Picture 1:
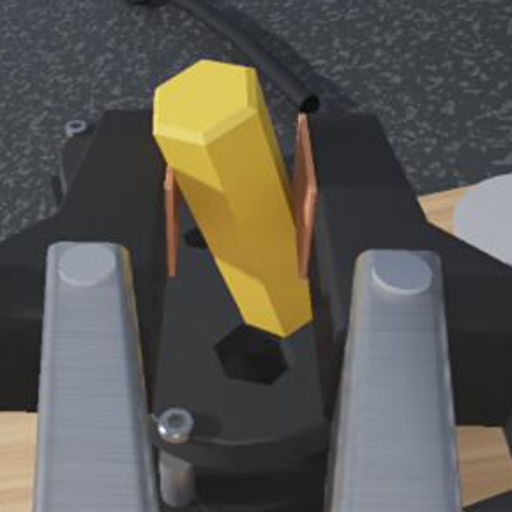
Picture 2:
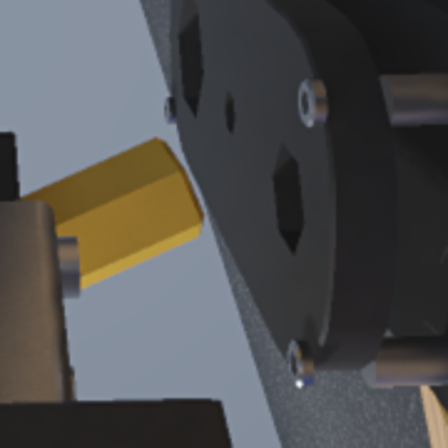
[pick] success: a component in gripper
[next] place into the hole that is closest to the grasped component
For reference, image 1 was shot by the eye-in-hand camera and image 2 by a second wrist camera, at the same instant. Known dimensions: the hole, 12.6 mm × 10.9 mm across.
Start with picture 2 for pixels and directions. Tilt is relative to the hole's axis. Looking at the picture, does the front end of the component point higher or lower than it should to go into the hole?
higher

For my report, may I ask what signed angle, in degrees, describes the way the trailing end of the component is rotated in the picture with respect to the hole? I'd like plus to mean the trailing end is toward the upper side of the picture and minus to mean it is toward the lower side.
-21.9°

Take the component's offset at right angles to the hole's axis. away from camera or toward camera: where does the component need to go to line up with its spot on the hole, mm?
away from camera, 2.9 mm

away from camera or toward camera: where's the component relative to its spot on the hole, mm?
toward camera, 2.9 mm

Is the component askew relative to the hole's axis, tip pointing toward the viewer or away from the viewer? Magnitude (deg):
away, 0.1°

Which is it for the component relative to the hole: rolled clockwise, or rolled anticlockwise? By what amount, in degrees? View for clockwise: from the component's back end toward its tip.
clockwise, 19.1°

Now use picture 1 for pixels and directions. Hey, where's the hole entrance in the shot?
(254, 353)

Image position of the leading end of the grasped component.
(283, 300)

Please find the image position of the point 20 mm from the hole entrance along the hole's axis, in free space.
(261, 250)

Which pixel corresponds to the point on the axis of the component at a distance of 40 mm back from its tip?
(203, 98)

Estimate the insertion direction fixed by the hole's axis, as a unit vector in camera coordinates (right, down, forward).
[0.00, 0.79, 0.61]

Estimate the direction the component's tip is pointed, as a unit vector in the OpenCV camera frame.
[0.28, 0.59, 0.76]

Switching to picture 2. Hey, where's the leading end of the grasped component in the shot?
(184, 184)

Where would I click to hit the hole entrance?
(287, 198)

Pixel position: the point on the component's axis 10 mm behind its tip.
(99, 221)

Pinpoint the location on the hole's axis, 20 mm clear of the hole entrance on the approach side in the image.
(106, 203)

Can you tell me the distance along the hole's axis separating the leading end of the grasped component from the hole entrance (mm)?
11.8 mm

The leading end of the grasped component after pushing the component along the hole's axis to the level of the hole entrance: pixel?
(293, 180)

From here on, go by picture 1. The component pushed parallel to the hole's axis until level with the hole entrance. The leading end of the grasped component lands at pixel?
(277, 358)

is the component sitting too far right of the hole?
yes

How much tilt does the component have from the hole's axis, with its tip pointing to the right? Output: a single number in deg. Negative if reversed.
14.2
